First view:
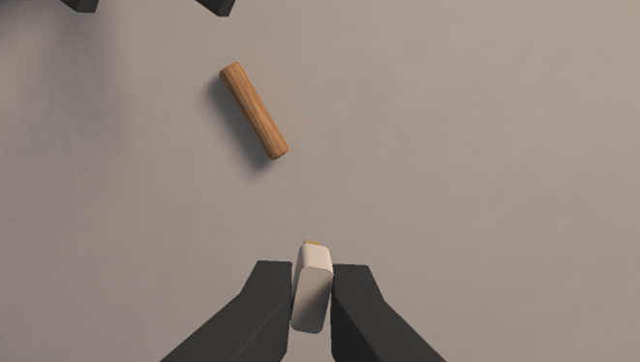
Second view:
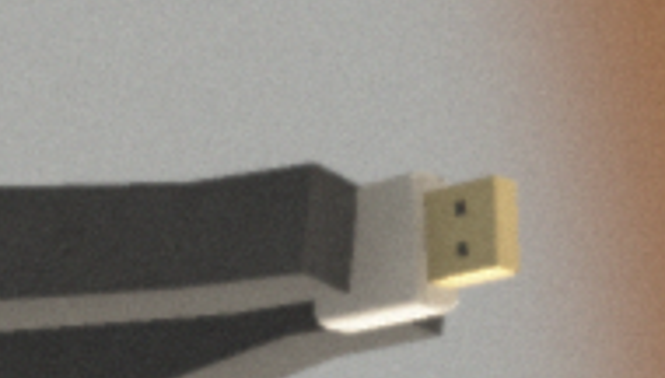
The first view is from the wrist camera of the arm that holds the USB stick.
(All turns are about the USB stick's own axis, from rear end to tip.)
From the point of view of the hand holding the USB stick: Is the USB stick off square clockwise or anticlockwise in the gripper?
clockwise
